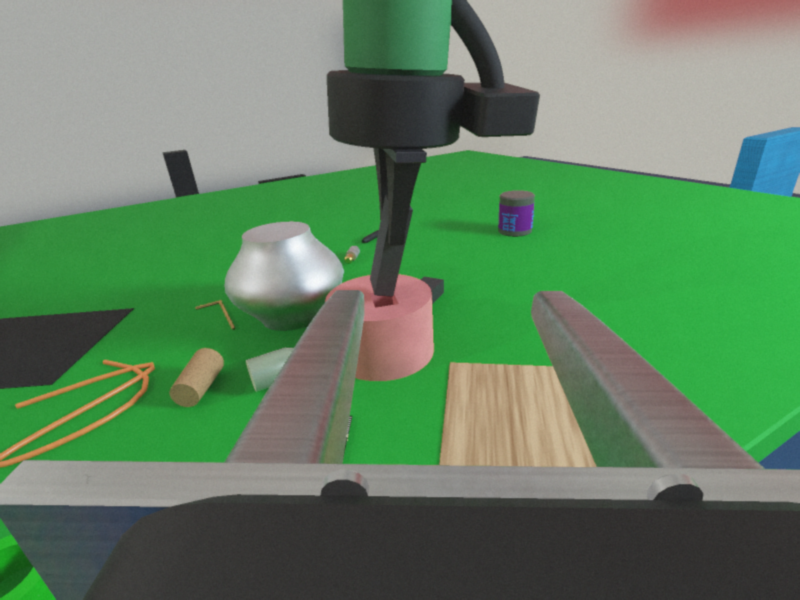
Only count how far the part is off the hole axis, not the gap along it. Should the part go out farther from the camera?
No

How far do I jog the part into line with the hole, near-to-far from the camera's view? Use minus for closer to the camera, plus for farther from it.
-3 mm

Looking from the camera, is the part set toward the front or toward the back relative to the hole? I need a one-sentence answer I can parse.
It is set toward the back.

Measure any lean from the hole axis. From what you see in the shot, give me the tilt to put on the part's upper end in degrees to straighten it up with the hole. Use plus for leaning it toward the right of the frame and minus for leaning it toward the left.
-14.6°

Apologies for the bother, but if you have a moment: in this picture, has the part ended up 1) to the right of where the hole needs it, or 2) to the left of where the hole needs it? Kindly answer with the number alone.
2

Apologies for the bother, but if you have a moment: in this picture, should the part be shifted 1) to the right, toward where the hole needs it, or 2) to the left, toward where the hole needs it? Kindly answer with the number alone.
1

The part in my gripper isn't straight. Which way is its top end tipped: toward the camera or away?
Toward the camera.

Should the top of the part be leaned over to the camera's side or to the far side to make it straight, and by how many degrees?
To the far side, 7.3 degrees.
